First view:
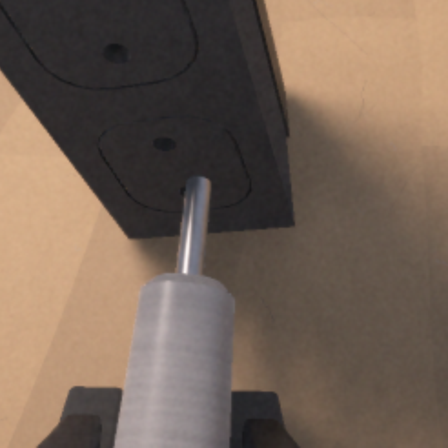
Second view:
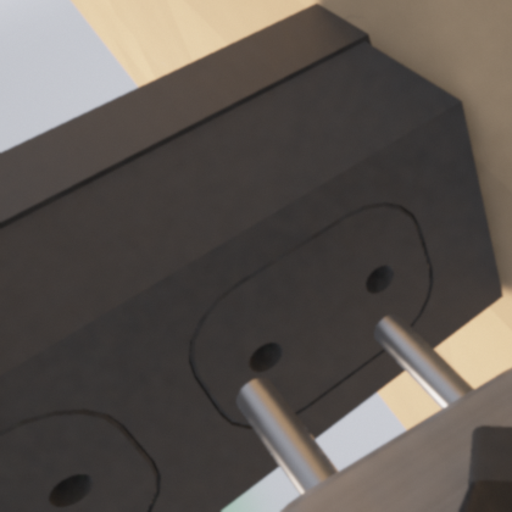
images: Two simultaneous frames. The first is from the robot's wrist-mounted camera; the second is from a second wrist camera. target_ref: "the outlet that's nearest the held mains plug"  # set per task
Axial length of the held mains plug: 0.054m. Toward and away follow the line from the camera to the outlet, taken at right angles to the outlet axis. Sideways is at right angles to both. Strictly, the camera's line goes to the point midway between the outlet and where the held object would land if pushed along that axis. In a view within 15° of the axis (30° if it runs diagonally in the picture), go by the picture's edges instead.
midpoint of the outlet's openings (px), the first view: (177, 169)
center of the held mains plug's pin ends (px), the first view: (197, 204)
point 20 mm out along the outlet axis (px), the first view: (168, 265)
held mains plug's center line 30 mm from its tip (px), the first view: (177, 400)
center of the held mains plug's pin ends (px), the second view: (323, 355)
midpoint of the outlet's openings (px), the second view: (325, 317)
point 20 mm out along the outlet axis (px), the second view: (402, 407)
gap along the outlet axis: 10.9 mm
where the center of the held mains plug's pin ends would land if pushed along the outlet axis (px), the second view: (284, 307)
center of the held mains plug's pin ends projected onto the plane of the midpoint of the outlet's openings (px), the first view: (199, 154)
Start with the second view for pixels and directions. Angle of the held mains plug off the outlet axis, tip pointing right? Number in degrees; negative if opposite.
-1
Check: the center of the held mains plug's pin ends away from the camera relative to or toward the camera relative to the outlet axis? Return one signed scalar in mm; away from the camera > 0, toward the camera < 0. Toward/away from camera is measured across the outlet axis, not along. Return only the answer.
-6.8
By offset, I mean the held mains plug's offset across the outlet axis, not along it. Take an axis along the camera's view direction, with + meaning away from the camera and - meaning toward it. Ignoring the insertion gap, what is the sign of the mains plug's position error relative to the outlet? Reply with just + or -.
-
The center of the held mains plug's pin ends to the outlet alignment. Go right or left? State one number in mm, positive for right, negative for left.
3.3
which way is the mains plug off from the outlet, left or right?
left
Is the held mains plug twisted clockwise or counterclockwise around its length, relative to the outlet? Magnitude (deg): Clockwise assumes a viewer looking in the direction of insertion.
clockwise, 17°
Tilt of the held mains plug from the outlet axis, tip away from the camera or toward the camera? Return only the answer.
toward
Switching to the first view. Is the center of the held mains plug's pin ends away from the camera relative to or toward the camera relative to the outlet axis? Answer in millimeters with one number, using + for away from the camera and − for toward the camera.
-6.1
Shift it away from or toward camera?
Away
